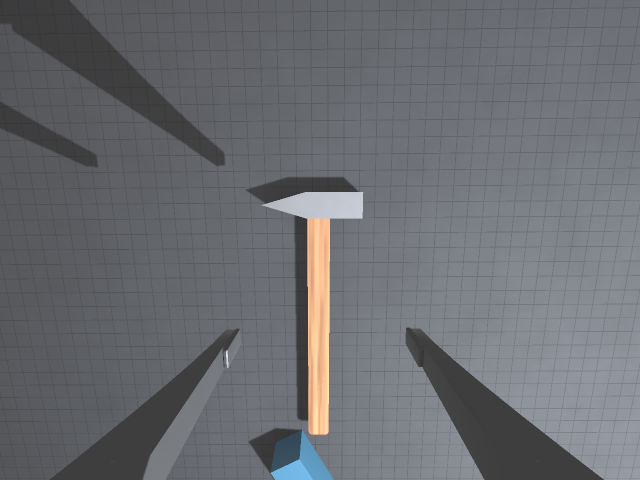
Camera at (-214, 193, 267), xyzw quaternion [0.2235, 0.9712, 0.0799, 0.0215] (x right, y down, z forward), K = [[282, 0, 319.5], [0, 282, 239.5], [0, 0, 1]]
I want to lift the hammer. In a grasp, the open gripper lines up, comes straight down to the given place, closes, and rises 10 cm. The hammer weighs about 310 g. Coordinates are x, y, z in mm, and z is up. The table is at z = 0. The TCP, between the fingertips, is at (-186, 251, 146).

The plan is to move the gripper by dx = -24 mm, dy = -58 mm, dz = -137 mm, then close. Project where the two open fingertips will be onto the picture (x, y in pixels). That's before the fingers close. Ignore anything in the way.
(276, 196) and (360, 195)

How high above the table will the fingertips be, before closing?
9 mm

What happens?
A finger hits the hammer on the way in.

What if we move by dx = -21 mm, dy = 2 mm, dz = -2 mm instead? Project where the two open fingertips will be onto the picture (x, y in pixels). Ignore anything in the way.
(283, 318) and (446, 317)

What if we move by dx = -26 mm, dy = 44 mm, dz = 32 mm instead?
(337, 451) and (544, 451)

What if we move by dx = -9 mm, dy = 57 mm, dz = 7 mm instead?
(311, 439) and (475, 438)

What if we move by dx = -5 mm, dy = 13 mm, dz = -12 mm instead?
(268, 341) and (417, 340)
